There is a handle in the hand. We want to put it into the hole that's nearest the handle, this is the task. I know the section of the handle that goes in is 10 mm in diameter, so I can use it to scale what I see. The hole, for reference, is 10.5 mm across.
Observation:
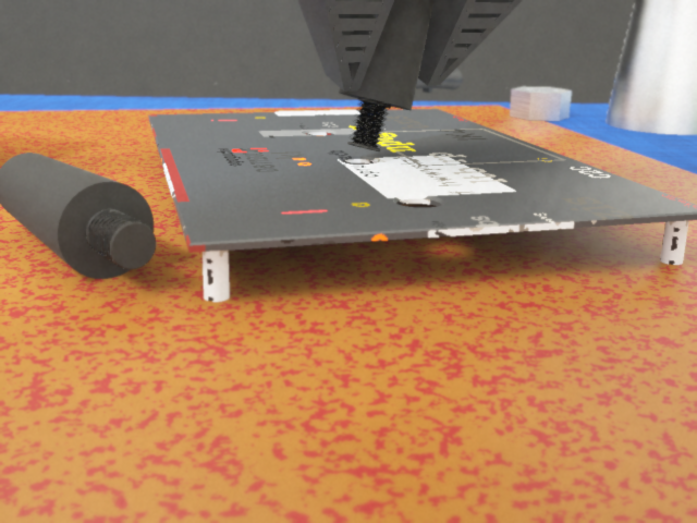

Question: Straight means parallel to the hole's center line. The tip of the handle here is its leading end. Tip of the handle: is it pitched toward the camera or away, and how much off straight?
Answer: Toward, 9.4°

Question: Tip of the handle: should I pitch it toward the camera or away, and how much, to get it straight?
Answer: Away, 9.4°

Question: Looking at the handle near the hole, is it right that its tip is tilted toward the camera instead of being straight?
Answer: Yes

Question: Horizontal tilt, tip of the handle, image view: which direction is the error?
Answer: Left

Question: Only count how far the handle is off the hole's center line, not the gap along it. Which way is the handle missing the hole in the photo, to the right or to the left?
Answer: It's missing it to the right.

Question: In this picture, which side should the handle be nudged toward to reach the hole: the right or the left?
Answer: It should be nudged toward the left.
